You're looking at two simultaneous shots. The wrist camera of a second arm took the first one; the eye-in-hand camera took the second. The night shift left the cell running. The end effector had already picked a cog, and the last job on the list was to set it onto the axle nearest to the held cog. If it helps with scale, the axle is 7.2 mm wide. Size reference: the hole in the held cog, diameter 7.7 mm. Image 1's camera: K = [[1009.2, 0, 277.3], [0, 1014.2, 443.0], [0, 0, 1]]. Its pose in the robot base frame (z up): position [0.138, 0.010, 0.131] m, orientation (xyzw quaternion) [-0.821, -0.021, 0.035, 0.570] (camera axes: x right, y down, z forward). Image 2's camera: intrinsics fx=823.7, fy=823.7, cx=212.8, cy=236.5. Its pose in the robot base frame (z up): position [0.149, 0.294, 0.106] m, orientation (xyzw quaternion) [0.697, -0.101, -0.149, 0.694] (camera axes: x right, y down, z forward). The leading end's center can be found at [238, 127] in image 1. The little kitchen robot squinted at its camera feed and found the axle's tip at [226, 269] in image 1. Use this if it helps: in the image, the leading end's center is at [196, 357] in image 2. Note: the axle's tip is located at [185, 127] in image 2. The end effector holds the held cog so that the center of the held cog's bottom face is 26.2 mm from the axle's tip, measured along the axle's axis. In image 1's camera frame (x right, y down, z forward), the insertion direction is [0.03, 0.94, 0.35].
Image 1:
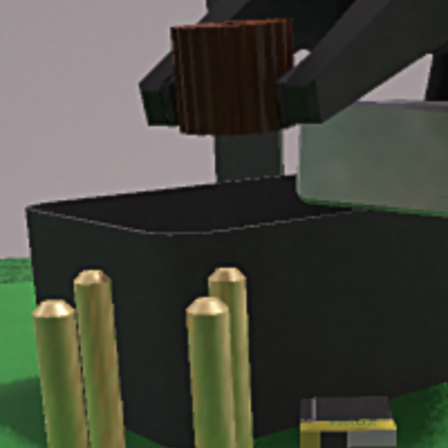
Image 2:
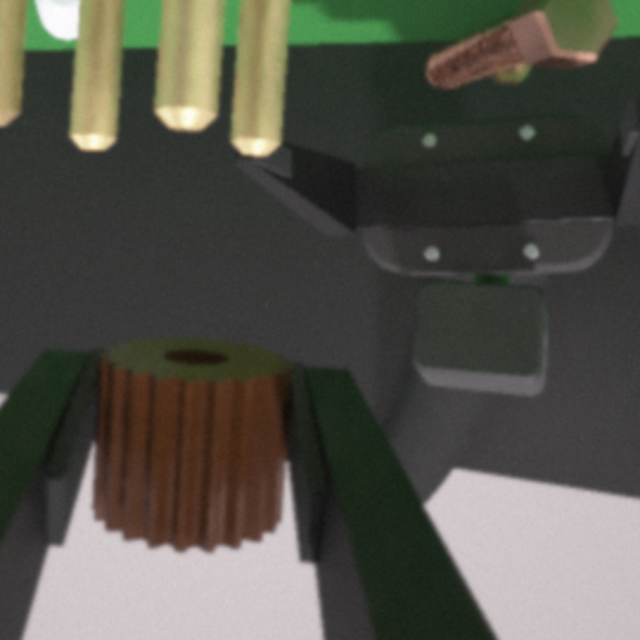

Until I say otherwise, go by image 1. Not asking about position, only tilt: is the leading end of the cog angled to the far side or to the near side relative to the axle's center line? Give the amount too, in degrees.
Far side, 4°

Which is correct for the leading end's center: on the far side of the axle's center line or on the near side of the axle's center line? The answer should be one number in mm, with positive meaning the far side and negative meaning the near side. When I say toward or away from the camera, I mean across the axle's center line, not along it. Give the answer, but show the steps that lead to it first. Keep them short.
Image 1: leading end at [238, 127], axle at [226, 269]
Image 2: leading end at [196, 357], axle at [185, 127]
Let g be the gap along the axis, d the offset away from image 1's camera, and s the offset to the right in image 1
s ≈ 3.6 mm
In image 1 it looks 25.8 mm out along the axis: 0.98 g + 0.18 d = 25.8
In image 2 it looks 3.0 mm across the axis (right is positive): -0.5 d + 0.87 s = 3.0
Solving: g = 26.3 mm, d = 0.3 mm
Answer: 0.3

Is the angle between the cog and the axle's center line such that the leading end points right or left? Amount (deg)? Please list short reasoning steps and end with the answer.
Leading end at [238, 127]
10 mm back along its center line: [234, 70]
If it were straight, that would be at [235, 70]
The difference has a component of 1.4 px left
At about 5.47 px/mm, that's 1.4 / 5.47 = 0.3 mm
Its back end leans asin(0.3 / 10) = 2° that way, so its leading end points right
Answer: Right, 2°

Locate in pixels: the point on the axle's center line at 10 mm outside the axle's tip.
[223, 217]

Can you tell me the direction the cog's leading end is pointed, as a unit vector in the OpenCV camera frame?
[0.06, 0.91, 0.41]

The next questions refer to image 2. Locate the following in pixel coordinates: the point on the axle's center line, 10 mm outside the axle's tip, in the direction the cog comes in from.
[179, 213]

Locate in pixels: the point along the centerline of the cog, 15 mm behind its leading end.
[188, 484]

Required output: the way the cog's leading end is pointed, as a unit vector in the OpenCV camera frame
[0.06, -1.00, -0.08]

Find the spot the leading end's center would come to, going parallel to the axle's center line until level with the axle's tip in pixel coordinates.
[211, 127]

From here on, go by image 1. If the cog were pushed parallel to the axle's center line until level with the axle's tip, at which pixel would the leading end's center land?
[244, 268]

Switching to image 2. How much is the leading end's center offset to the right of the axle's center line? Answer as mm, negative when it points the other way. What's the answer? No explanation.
3.0

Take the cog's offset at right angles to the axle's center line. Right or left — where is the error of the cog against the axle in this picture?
Right
